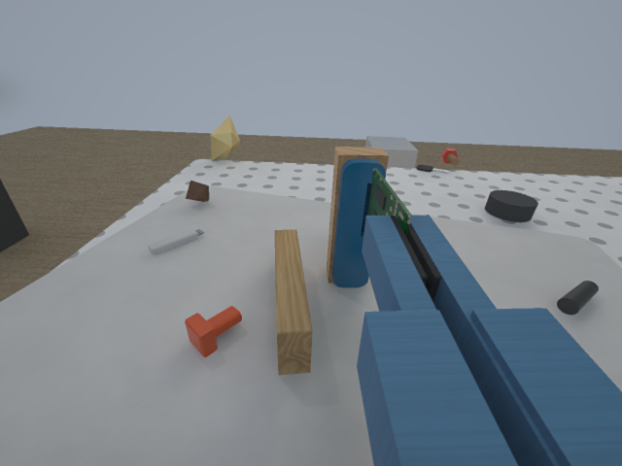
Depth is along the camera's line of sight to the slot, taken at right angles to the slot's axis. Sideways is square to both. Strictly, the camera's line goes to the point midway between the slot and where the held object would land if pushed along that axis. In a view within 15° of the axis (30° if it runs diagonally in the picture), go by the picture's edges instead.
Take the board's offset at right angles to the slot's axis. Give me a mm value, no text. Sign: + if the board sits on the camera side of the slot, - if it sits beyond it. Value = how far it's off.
16.5
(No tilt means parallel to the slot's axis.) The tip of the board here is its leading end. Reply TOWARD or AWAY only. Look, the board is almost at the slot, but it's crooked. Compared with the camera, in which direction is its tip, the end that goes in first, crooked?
TOWARD
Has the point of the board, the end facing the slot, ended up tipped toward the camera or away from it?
Toward the camera
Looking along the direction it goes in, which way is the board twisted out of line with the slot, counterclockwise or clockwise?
It's twisted 2° counterclockwise out of line.
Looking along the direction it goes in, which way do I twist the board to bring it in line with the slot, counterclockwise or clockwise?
Twist it 2° clockwise.
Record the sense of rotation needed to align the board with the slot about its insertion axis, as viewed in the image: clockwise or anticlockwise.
clockwise
